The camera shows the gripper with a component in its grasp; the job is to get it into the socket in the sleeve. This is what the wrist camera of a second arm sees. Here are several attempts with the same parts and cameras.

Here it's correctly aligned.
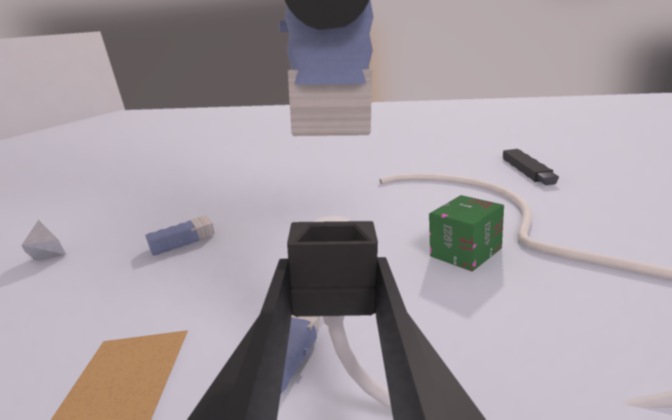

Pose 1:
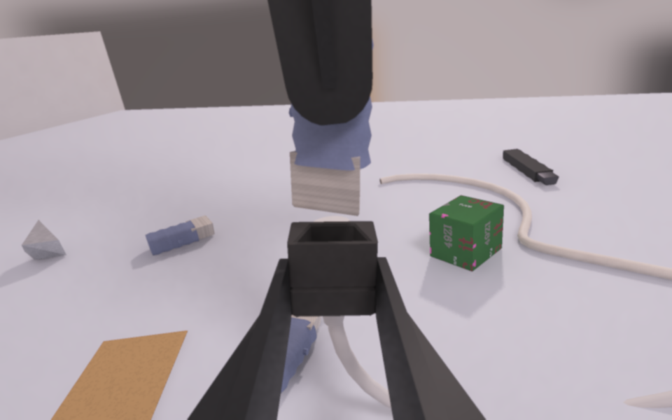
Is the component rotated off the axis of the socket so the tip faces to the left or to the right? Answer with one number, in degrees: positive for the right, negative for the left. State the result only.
0
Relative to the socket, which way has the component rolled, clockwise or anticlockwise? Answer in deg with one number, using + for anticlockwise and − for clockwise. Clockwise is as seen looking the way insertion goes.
-23
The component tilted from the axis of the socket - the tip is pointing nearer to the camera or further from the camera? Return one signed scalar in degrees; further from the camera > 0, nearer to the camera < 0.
-1
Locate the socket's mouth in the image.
[332, 232]
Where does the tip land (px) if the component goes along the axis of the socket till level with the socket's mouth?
[332, 232]
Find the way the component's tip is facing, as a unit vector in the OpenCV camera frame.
[0.01, 0.93, 0.37]

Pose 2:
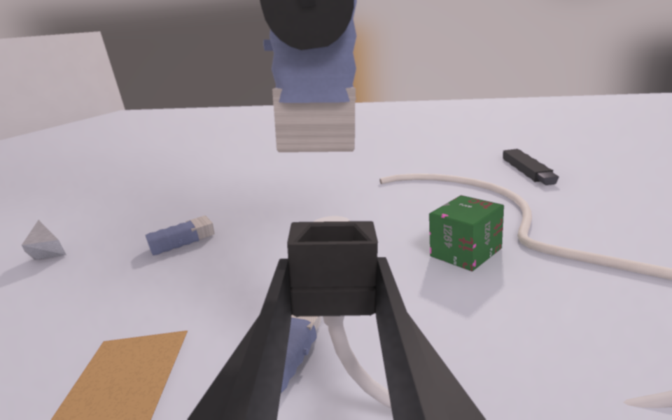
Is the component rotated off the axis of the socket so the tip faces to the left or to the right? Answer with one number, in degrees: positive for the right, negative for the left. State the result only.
0
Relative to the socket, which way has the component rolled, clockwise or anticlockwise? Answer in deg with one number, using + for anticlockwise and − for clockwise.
0
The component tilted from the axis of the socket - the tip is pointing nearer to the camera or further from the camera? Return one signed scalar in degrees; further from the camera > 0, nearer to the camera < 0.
1
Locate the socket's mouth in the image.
[332, 232]
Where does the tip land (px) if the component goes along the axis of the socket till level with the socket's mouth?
[318, 232]
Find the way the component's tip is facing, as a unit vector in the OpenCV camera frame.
[0.01, 0.92, 0.40]

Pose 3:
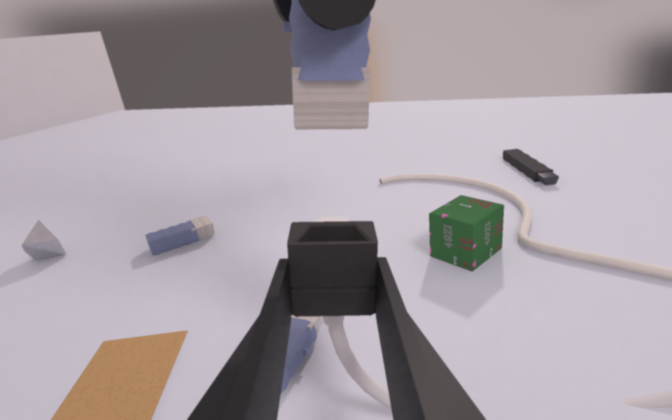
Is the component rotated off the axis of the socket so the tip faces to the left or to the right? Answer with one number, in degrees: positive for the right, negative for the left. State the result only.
-1
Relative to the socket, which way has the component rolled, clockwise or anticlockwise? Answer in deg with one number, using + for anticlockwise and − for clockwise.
2
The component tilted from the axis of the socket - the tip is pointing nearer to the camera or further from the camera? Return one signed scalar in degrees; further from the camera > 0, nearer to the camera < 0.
-2
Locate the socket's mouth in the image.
[332, 232]
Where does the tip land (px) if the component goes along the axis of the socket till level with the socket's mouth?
[331, 221]
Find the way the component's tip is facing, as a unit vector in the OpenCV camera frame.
[0.00, 0.93, 0.36]

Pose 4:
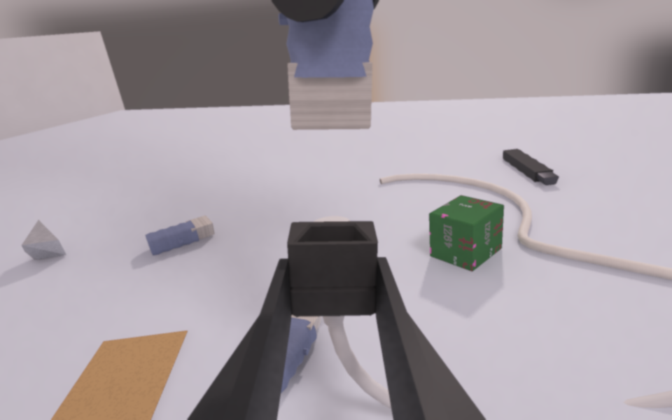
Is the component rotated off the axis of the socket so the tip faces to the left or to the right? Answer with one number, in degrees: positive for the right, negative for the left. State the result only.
0
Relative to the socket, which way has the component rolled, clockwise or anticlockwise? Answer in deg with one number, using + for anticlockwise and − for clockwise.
0
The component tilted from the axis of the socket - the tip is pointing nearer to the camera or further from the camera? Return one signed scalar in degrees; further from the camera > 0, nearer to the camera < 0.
0
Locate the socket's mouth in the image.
[332, 232]
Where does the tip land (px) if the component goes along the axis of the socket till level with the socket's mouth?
[332, 232]
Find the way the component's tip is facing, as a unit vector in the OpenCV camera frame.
[0.01, 0.92, 0.38]

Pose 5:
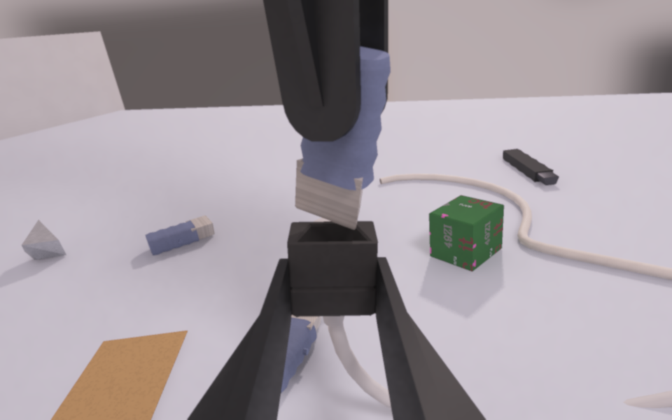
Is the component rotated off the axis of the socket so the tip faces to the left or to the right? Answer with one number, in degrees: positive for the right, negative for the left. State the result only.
-5
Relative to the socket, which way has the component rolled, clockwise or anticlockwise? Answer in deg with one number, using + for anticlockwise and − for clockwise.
-28
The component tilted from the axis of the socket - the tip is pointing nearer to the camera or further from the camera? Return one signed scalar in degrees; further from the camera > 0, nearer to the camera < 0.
10
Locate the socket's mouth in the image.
[332, 232]
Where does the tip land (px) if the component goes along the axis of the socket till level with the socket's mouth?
[333, 224]
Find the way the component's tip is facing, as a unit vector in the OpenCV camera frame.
[-0.09, 0.84, 0.54]

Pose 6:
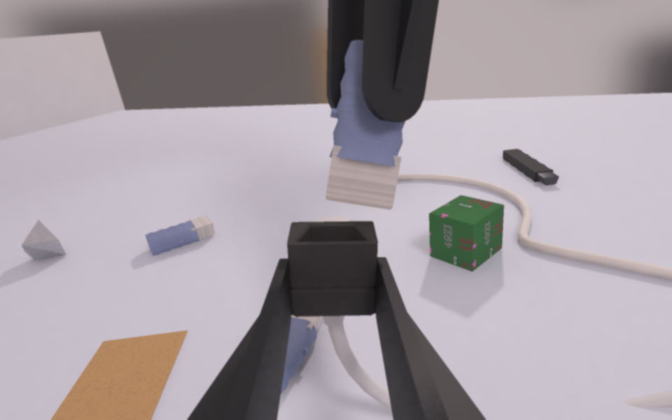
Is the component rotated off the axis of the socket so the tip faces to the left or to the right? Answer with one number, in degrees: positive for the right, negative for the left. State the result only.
-9
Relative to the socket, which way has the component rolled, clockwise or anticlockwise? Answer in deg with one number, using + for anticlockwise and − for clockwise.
2
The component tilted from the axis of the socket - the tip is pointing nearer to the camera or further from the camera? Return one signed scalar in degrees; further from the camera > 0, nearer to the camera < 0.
-18
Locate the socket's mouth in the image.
[332, 232]
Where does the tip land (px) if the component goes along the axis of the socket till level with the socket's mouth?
[356, 220]
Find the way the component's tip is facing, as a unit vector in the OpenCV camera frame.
[-0.16, 0.98, 0.09]
